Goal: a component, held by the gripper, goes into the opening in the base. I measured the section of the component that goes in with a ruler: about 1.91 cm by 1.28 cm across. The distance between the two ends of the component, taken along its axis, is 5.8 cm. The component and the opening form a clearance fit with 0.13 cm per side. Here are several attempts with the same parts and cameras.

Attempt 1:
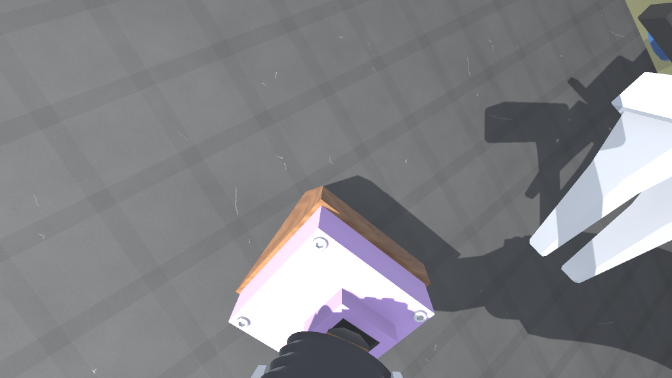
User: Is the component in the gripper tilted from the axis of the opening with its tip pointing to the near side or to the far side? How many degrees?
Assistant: 16.1° to the far side

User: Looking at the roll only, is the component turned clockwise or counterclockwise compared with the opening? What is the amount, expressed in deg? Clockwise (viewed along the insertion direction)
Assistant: 25.9° counterclockwise

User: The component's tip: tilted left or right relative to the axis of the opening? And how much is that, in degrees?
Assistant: 12.9° right
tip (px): [350, 335]
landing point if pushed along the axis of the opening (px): [350, 332]

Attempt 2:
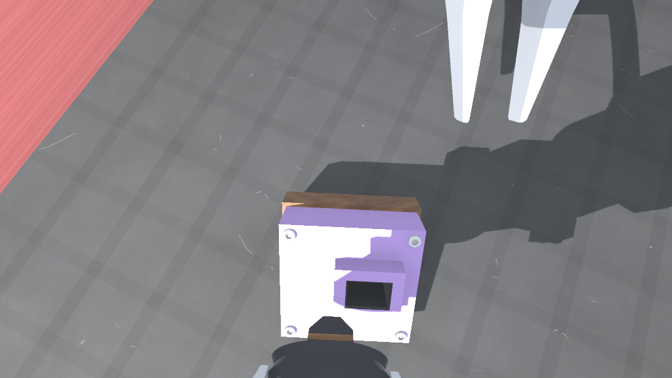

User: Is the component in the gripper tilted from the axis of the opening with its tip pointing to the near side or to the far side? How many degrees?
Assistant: 2.7° to the near side

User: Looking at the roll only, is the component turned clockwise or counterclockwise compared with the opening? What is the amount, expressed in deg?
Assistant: 0.3° counterclockwise

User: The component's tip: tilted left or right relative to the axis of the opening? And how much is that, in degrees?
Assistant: 0.1° right
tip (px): [331, 320]
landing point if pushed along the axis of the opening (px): [332, 296]

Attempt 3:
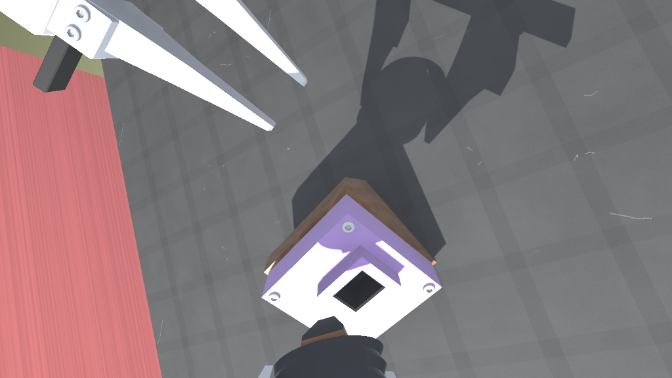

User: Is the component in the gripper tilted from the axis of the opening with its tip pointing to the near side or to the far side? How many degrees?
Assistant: 3.1° to the far side

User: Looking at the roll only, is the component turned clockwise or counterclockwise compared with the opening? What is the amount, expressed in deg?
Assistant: 28.9° clockwise

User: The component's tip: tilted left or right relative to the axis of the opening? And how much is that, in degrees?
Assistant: 0.6° left
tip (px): [328, 322]
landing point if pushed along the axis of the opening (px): [329, 286]

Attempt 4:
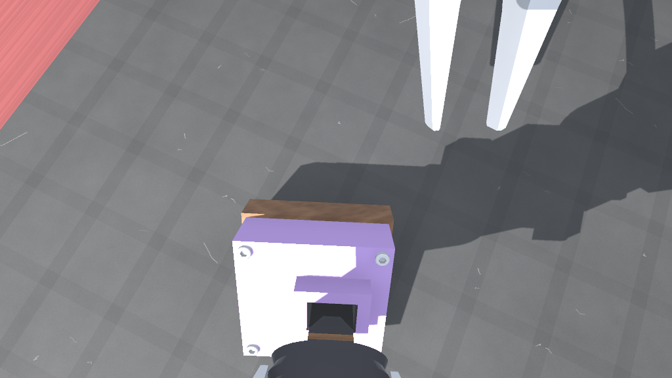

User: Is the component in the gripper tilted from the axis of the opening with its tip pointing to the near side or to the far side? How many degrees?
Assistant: 0.0°

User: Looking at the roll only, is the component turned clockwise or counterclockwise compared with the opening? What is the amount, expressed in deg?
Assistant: 0.0°

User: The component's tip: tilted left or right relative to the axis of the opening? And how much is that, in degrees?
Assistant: 0.0°
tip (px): [331, 320]
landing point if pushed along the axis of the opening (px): [331, 317]

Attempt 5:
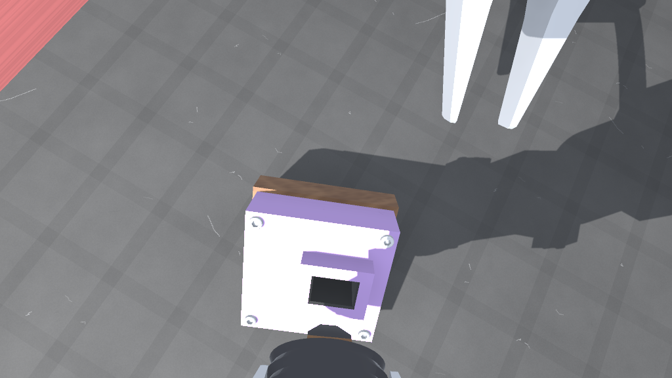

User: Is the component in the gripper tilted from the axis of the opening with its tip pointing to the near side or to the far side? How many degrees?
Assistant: 11.1° to the far side

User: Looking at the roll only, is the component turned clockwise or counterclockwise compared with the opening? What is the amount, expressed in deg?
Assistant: 1.6° counterclockwise

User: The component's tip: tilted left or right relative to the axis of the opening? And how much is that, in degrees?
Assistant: 1.9° left
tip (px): [328, 329]
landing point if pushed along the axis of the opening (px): [329, 310]

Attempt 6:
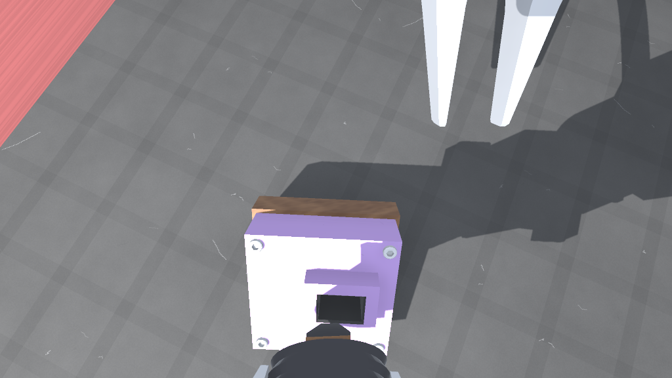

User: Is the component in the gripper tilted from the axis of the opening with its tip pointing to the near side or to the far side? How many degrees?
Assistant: 7.9° to the far side

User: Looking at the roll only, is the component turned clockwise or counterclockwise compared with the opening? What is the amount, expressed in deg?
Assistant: 4.9° counterclockwise

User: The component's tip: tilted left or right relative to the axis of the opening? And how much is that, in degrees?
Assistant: 1.2° left
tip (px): [329, 328]
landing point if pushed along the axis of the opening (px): [330, 317]

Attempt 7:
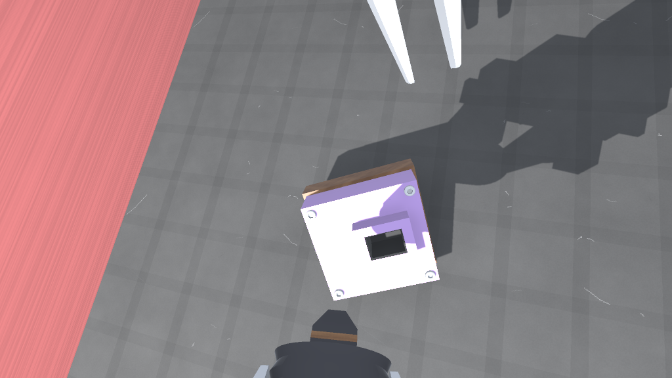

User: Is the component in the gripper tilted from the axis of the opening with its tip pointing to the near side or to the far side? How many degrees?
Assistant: 13.3° to the near side

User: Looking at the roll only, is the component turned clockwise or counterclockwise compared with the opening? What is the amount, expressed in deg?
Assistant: 19.4° clockwise

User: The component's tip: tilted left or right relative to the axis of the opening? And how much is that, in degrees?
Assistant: 1.6° right
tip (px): [337, 313]
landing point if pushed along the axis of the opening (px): [344, 247]

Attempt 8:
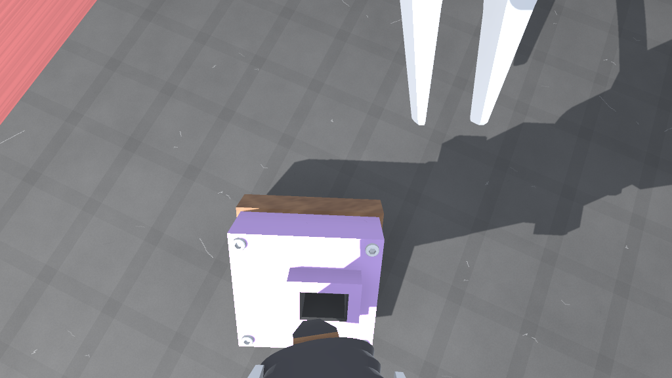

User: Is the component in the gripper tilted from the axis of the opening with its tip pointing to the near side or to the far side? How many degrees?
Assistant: 4.6° to the far side

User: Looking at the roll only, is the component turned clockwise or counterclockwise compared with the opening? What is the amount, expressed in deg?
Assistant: 1.3° counterclockwise

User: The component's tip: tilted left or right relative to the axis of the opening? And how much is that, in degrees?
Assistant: 12.4° left
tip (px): [311, 324]
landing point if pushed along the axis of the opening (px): [312, 310]
